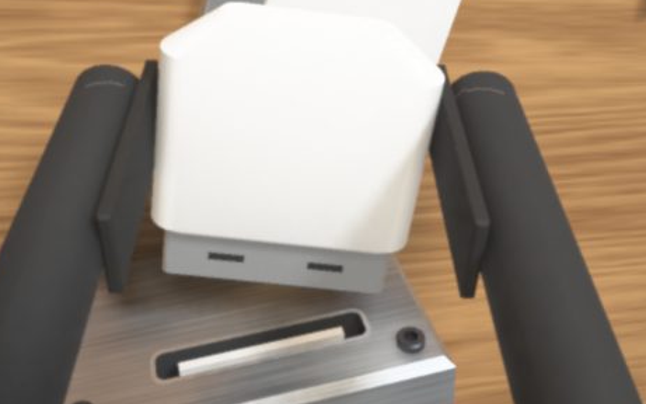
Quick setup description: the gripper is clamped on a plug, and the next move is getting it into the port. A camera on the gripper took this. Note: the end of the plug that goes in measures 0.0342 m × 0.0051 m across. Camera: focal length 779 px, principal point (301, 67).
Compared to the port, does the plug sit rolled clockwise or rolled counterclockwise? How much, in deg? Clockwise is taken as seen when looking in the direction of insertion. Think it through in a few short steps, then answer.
Across its leading end, its midline runs from (163, 262) to (380, 284)
Matched to the port, that would run from (162, 280) to (375, 266)
So it's rolled about 14° clockwise
=> 14° clockwise
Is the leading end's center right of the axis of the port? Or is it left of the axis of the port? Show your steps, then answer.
Leading end at (273, 273), port at (262, 344)
Gap along the axis ≈ 14.1 mm
Pushed straight in, it lands at (278, 339)
Its miss has a component of 16.8 px right
Scale that way ≈ 6.11 px/mm
Offset = 16.8 / 6.11 = 2.7 mm
=> Right
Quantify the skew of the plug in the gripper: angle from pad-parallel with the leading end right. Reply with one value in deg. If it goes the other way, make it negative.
-6
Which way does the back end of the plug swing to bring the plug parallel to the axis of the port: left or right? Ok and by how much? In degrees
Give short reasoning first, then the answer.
Leading end at (273, 273)
30 mm back along its center line: (297, 105)
If it were straight, that would be at (259, 105)
The difference has a component of 37.7 px right
At about 7.16 px/mm, that's 37.7 / 7.16 = 5.3 mm
Its back end leans asin(5.3 / 30) = 10° that way, so its leading end points left
=> 10° left
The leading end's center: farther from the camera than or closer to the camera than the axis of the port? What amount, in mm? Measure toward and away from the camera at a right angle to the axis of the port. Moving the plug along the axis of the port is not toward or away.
0.6 mm farther
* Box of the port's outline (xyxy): [154, 310, 368, 382]
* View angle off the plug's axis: 49°
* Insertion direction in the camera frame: [0.05, 0.89, 0.44]
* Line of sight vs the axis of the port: 44°
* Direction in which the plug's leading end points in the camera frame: [-0.13, 0.89, 0.43]
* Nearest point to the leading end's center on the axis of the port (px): (255, 277)
